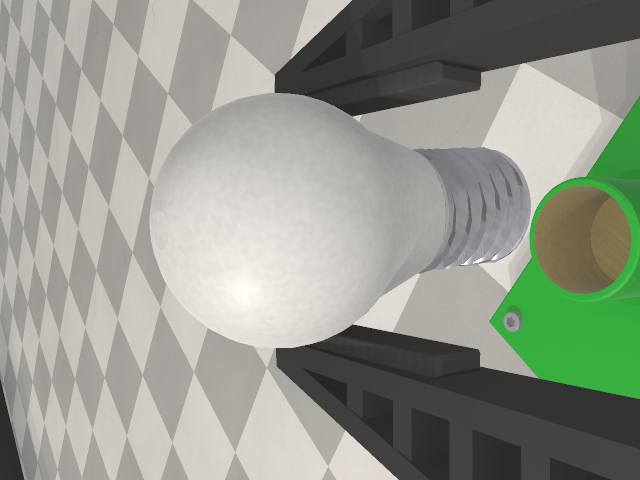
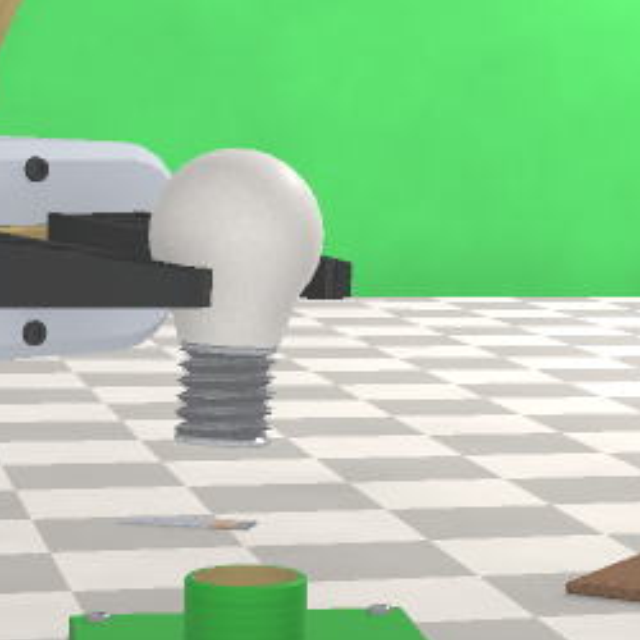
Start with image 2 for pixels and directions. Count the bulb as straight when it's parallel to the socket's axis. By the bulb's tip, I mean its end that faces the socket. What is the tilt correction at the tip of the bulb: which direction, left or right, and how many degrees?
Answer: Right, 3°

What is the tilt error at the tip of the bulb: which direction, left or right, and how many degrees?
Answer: Left, 3°

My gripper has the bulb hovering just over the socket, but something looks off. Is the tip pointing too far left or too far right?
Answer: Too far left.

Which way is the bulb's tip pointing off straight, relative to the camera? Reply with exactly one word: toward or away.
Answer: toward

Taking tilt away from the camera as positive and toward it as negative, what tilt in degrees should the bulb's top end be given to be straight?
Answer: -2°

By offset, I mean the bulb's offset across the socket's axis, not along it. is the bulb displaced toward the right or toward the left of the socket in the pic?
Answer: toward the left

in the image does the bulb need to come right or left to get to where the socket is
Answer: right

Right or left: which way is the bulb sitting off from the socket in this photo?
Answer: left

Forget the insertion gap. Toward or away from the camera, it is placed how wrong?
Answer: Too much toward the camera

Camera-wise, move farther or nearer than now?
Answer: Farther
